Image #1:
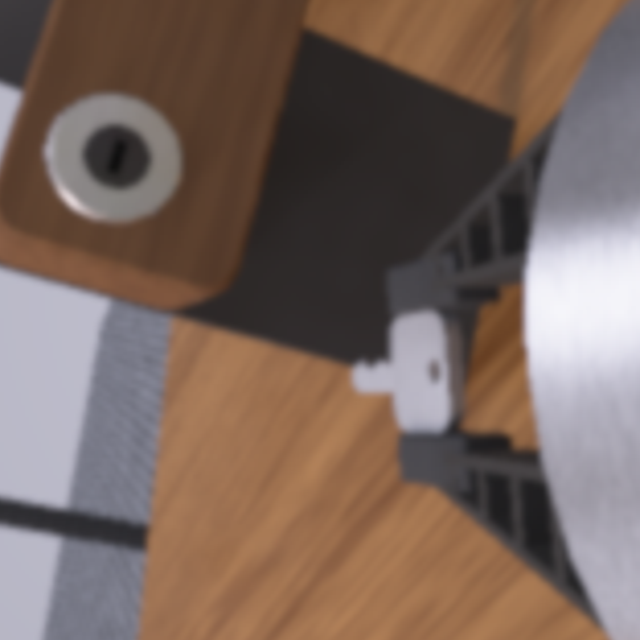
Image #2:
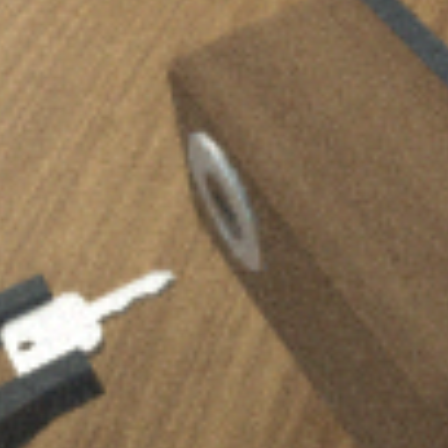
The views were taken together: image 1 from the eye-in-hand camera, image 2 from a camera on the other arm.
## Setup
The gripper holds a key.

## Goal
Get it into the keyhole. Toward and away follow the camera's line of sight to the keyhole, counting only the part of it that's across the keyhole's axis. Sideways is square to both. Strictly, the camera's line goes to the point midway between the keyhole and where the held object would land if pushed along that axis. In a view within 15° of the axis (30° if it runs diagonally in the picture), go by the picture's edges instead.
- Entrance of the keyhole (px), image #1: [117, 156]

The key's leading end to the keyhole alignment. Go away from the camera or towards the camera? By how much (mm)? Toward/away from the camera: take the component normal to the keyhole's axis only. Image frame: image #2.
Towards, 59.6 mm

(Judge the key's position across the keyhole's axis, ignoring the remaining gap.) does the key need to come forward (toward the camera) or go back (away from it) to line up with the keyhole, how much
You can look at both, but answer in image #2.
forward, 59.6 mm
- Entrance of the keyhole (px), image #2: [222, 205]
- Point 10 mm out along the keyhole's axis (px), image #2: [166, 233]
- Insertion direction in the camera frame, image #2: [0.83, -0.40, 0.39]
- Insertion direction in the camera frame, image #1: [-0.44, 0.13, 0.89]
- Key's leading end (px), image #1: [356, 376]
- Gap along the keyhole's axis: 3.8 mm
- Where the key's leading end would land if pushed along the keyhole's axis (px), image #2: [187, 269]

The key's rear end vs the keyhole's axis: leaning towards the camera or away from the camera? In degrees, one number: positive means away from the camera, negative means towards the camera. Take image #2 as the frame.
-0.1

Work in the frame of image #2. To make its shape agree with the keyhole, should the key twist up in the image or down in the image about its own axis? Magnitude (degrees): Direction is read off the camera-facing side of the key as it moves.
Hard to tell from this view: probably between 8.0 degrees down and 36.0 degrees down. I'd look again from closer, or from another side.
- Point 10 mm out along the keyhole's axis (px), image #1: [127, 142]
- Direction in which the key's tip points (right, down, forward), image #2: [0.83, -0.40, 0.39]
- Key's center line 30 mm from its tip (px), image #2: [46, 341]

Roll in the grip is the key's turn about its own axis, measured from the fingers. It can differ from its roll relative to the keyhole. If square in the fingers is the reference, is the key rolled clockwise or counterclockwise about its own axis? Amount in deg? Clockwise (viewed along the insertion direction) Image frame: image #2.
Hard to tell from this view: somewhere between 10.0 degrees clockwise and 18.0 degrees counterclockwise. A closer look or another angle would help.
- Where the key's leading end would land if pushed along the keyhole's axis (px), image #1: [349, 377]
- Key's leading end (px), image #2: [172, 277]

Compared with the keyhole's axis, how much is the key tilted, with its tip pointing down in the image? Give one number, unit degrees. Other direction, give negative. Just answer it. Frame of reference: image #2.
-0.2

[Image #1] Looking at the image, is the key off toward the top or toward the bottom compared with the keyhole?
It's off toward the bottom of the image.

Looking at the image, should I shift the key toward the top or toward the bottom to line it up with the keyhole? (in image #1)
Shift it toward the top of the image.
